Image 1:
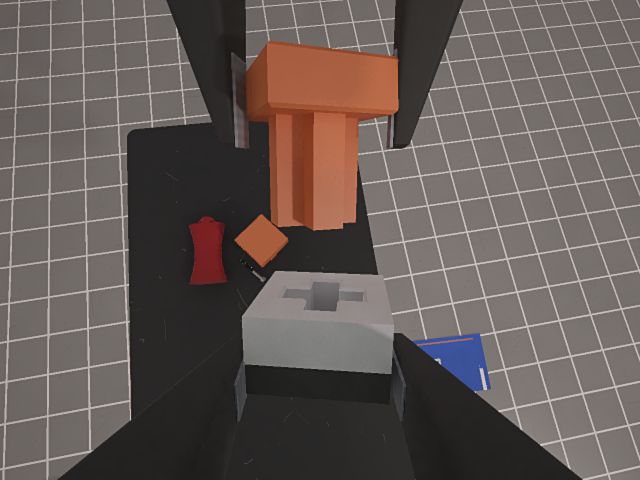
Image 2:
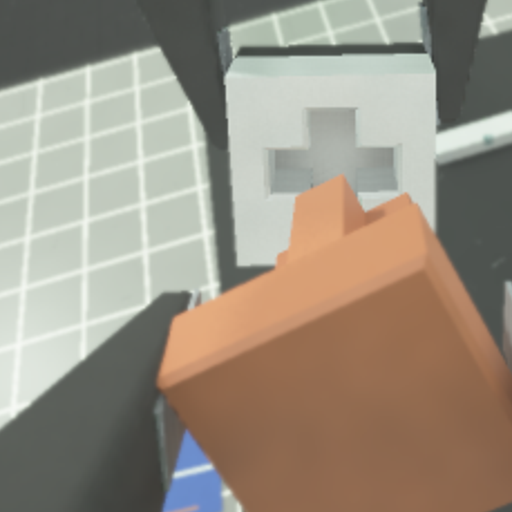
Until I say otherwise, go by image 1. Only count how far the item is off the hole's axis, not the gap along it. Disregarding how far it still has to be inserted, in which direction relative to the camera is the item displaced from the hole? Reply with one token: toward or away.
away
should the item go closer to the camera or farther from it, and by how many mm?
closer to the camera, 3.9 mm
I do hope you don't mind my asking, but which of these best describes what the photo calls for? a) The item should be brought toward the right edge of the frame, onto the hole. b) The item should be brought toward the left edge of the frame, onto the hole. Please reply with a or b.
a
